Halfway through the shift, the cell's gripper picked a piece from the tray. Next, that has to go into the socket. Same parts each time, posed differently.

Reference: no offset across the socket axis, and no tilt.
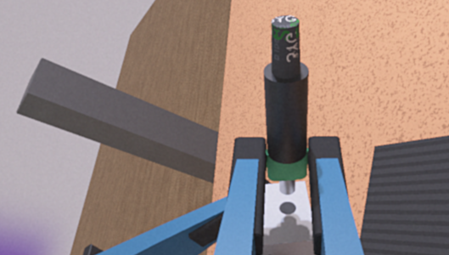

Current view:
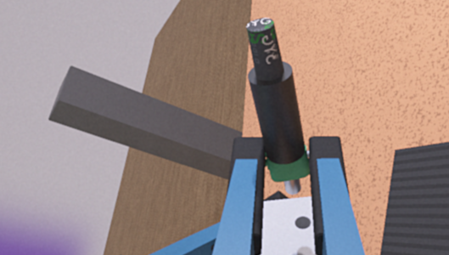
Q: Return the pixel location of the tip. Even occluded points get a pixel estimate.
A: (293, 188)
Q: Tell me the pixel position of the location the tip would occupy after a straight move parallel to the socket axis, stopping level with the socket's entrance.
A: (296, 227)
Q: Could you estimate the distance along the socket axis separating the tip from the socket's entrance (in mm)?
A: 22 mm

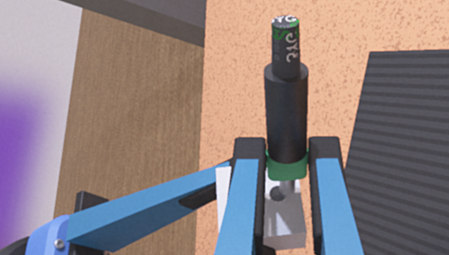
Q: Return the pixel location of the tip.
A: (287, 189)
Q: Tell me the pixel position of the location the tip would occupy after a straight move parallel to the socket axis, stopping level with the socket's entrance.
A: (287, 192)
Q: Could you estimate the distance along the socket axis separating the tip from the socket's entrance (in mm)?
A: 3 mm

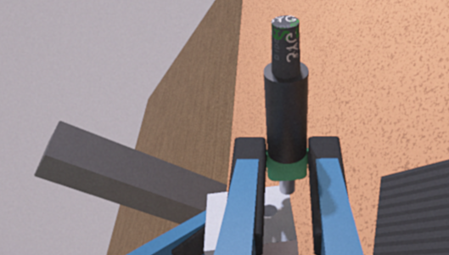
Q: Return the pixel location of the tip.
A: (287, 189)
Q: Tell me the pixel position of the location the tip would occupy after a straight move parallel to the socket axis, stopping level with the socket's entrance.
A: (288, 197)
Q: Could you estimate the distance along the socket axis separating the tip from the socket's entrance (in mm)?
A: 4 mm

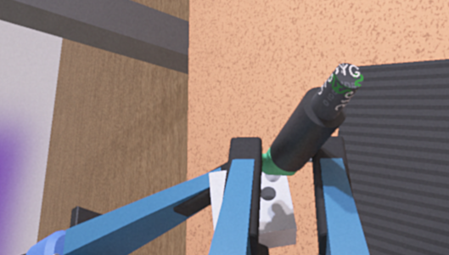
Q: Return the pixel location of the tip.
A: (271, 175)
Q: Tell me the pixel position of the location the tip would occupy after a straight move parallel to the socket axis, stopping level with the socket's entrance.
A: (272, 191)
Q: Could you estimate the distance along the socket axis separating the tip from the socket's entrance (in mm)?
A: 12 mm

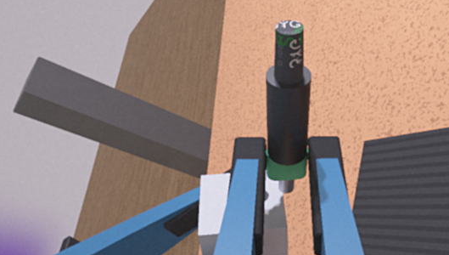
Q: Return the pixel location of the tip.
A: (286, 187)
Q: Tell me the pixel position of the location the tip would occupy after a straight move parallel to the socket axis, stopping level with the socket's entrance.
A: (286, 194)
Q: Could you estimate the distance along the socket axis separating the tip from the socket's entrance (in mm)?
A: 4 mm

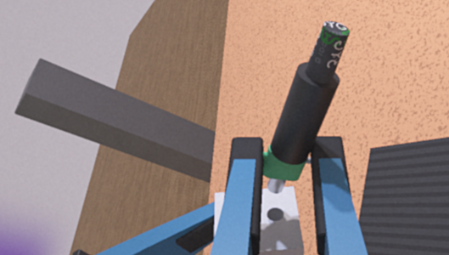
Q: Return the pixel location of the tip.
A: (274, 187)
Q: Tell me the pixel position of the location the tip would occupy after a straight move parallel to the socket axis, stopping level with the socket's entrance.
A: (275, 205)
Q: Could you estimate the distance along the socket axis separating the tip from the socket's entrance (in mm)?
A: 9 mm

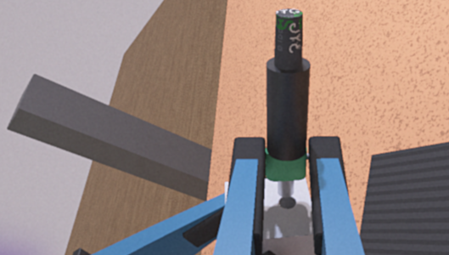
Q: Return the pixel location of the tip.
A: (285, 192)
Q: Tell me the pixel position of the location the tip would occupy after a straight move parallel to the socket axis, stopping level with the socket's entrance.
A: (285, 198)
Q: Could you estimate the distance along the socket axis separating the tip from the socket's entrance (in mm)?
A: 3 mm
